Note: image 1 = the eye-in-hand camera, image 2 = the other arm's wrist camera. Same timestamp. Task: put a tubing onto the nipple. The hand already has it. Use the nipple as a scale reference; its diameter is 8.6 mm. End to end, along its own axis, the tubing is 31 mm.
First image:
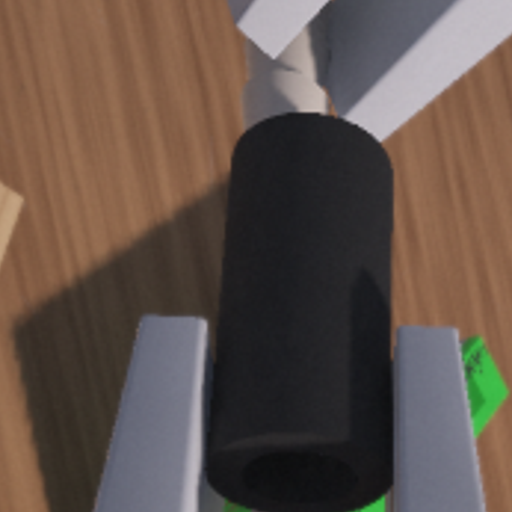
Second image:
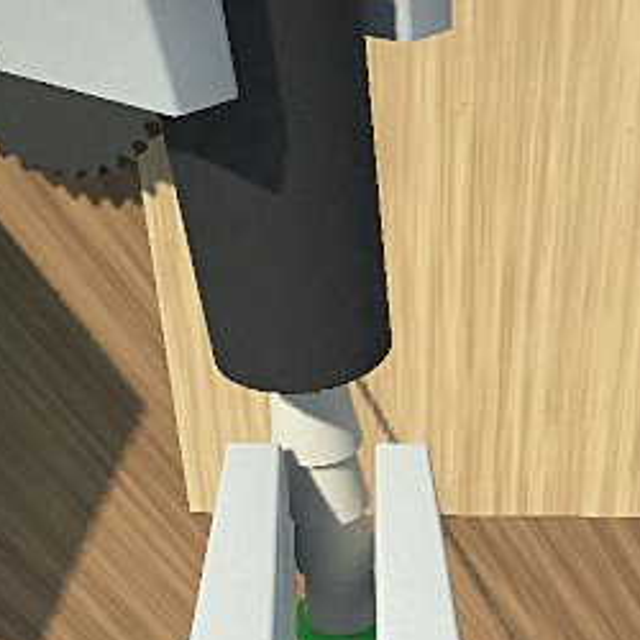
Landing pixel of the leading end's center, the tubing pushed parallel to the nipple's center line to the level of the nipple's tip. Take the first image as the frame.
(314, 127)
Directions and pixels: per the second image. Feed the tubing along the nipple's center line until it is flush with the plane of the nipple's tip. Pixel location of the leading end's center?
(312, 405)
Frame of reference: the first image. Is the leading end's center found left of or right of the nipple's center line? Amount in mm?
2.8 mm right
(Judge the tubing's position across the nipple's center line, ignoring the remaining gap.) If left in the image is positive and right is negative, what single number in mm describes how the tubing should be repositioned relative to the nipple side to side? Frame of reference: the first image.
+2.8 mm
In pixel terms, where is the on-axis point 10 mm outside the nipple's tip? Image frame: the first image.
(277, 241)
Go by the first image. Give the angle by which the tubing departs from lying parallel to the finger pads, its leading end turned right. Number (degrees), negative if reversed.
0
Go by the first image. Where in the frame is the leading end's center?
(312, 169)
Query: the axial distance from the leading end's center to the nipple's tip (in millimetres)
5.1
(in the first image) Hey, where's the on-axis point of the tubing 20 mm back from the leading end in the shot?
(304, 357)
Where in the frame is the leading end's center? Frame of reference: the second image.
(304, 350)
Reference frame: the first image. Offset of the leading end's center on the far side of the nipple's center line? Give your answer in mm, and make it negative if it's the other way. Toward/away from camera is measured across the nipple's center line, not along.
-4.2
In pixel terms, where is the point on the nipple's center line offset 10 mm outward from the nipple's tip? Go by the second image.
(289, 266)
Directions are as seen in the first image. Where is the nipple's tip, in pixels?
(282, 157)
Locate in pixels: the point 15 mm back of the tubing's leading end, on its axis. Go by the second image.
(273, 155)
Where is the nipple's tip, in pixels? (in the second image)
(307, 376)
